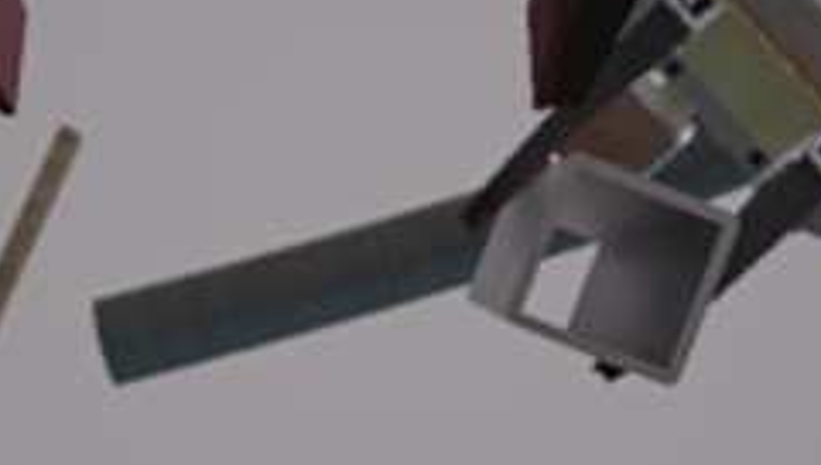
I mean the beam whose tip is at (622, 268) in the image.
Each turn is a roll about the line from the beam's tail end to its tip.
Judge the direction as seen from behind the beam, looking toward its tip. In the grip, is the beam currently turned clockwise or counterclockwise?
clockwise
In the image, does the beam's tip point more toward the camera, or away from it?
toward
